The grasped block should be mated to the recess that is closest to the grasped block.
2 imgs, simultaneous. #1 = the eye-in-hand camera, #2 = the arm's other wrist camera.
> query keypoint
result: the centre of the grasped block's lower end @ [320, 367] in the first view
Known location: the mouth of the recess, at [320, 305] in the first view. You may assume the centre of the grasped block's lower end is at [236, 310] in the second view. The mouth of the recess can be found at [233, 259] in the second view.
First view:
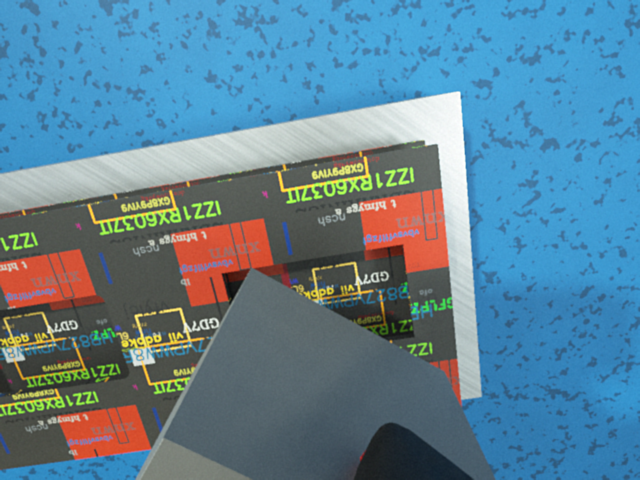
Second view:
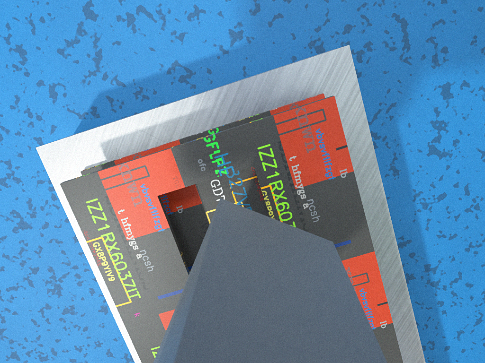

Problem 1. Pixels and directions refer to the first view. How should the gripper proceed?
Turn the grasped block 40° counterclockwise, as seen from its tail end. Shift the grasped block 2 mm closer to the camera. Then guide it straight in.

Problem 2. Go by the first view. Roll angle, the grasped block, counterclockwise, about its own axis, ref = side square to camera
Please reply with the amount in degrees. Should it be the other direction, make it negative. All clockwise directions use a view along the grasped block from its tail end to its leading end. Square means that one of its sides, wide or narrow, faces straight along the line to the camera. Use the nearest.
-29

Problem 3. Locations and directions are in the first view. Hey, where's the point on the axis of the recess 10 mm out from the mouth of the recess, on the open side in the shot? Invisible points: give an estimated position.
[319, 322]

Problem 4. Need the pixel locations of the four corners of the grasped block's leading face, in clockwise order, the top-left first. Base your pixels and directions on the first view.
[251, 267], [444, 371], [381, 455], [197, 364]

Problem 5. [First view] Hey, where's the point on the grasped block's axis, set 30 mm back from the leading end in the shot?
[317, 467]

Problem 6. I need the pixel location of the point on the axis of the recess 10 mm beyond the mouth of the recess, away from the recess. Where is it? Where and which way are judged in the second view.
[232, 274]

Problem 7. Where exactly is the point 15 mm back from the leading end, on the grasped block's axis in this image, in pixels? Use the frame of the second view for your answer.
[232, 352]

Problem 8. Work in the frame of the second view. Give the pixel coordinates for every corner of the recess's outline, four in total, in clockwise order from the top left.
[157, 195], [253, 165], [302, 316], [214, 341]

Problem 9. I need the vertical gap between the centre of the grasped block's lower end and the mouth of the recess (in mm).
29 mm

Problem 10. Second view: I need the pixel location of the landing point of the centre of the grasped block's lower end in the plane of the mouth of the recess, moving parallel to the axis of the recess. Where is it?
[237, 257]

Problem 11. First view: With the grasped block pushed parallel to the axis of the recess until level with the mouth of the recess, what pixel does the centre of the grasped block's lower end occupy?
[321, 310]
